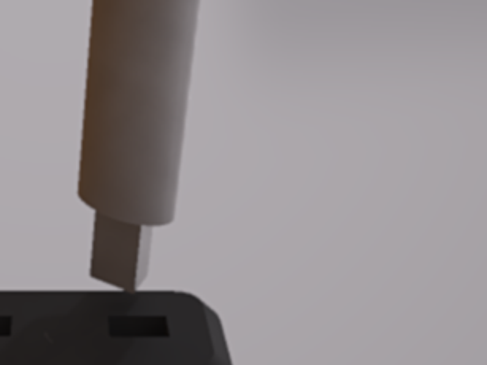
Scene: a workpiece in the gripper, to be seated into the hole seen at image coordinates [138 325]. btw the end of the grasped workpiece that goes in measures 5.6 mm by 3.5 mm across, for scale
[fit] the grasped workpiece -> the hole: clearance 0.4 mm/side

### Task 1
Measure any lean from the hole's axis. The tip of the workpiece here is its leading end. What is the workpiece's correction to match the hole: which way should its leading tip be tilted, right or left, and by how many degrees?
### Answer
Right, 4.2 degrees
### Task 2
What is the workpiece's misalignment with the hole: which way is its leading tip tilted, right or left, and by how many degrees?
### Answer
Left, 4.2 degrees
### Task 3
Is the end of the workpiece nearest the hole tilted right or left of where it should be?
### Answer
left
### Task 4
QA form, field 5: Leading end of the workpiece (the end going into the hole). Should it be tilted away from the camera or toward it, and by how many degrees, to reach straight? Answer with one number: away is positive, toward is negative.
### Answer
-9.2°
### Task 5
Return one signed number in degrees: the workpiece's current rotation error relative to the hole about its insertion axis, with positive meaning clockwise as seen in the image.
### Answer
27.8
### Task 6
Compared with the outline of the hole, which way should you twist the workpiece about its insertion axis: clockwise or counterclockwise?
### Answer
Twist it counterclockwise.
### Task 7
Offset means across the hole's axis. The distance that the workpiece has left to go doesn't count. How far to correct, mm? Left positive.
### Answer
-2.2 mm
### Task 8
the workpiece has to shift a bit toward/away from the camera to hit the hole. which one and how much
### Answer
toward, 7.1 mm
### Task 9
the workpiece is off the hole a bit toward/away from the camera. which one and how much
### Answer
away, 7.1 mm
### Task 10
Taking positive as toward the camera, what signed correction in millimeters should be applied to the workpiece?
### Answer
+7.1 mm
